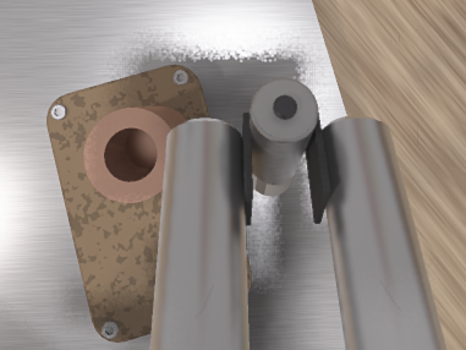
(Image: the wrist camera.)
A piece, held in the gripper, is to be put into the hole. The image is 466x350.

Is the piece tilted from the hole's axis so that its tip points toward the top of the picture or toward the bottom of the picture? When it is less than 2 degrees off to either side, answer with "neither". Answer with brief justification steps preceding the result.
Tip at (270, 172)
30 mm back along its center line: (278, 134)
If it were straight, that would be at (283, 196)
The difference has a component of 60.0 px toward the top of the picture
At about 5.92 px/mm, that's 60.0 / 5.92 = 10.1 mm
Its back end leans asin(10.1 / 30) = 20° that way, so its tip points toward the bottom of the picture
So: Down
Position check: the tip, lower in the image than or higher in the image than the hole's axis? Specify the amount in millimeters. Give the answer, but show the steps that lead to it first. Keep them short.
Tip at (270, 172), hole at (130, 154)
Gap along the axis ≈ 8.1 mm
Pushed straight in, it lands at (267, 168)
Its miss has a component of 13.9 px toward the bottom of the picture
Scale that way ≈ 4.25 px/mm
Offset = 13.9 / 4.25 = 3.3 mm
So: Lower, 3.3 mm
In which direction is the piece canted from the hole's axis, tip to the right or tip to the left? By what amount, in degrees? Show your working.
Tip at (270, 172)
30 mm back along its center line: (278, 134)
If it were straight, that would be at (283, 196)
The difference has a component of 3.7 px to the left
At about 5.75 px/mm, that's 3.7 / 5.75 = 0.6 mm
Its back end leans asin(0.6 / 30) = 1° that way, so its tip points to the right
So: Right, 1 degree
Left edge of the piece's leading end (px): (247, 172)
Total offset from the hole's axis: 33.1 mm
